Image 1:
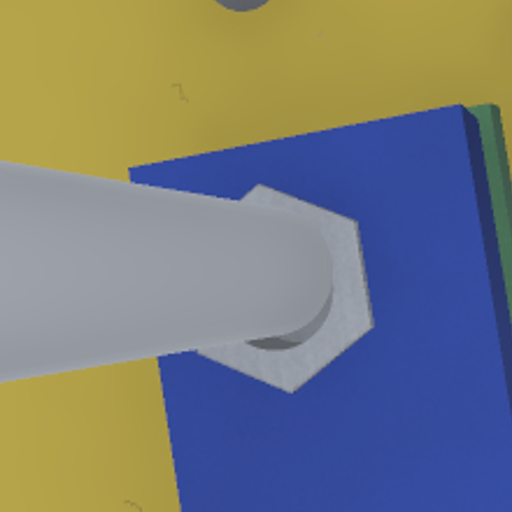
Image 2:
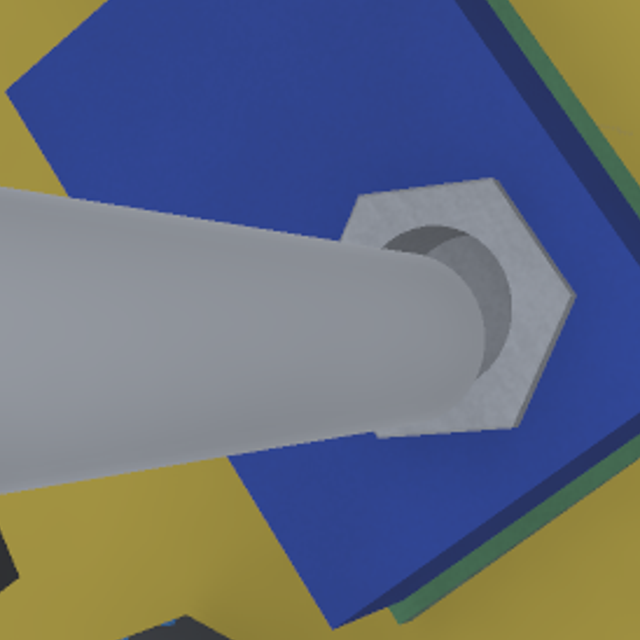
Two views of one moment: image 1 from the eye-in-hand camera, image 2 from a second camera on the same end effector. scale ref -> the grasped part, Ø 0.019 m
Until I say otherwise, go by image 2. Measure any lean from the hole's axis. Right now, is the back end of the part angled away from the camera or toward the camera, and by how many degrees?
Toward the camera, 3 degrees
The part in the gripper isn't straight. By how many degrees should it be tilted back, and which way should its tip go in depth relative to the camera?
3°, tip toward the camera
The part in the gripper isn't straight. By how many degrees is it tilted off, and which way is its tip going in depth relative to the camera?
3°, tip away from the camera
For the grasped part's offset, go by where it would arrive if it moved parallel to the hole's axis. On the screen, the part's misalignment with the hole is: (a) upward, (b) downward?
(b) downward
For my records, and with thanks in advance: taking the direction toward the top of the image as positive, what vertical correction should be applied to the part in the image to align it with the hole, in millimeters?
+3.5 mm
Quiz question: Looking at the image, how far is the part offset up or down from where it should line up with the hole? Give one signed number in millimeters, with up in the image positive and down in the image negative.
-3.5 mm
